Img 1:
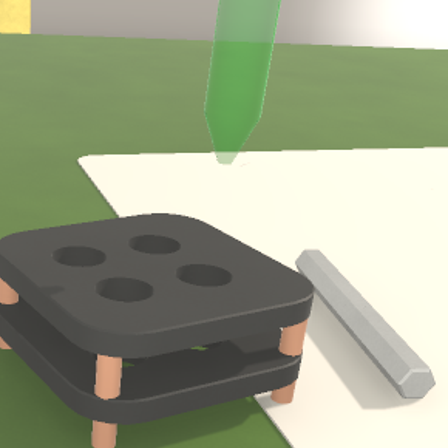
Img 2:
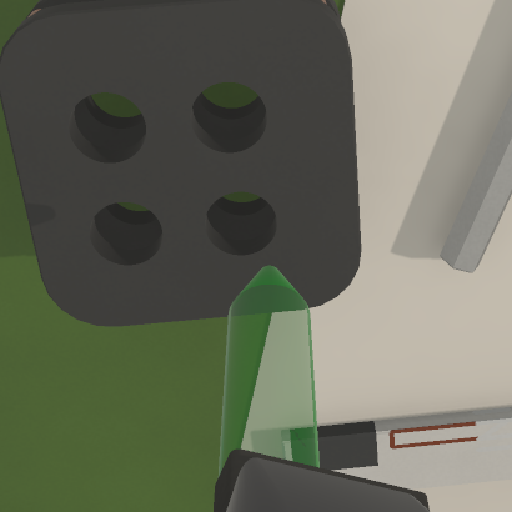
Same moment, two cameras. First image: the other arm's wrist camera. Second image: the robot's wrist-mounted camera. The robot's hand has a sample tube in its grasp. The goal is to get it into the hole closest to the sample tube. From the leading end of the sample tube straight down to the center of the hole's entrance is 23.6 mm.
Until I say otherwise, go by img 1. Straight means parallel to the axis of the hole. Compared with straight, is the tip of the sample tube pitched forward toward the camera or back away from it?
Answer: The tip is pitched back away from the camera.
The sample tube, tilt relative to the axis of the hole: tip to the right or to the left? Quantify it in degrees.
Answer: Left, 1.4°
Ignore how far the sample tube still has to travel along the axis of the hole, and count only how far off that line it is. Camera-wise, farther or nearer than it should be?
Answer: Farther
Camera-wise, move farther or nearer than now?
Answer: Nearer
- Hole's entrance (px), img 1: (203, 275)
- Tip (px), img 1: (224, 162)
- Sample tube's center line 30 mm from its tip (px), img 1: (247, 13)
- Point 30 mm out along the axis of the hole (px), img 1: (220, 138)
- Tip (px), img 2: (269, 273)
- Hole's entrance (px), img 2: (241, 224)
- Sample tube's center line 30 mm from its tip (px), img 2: (269, 418)
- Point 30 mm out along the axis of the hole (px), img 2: (239, 322)
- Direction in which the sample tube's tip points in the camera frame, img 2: [-0.03, -0.50, 0.87]
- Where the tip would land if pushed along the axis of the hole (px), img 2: (266, 202)
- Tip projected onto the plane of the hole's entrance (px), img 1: (211, 265)
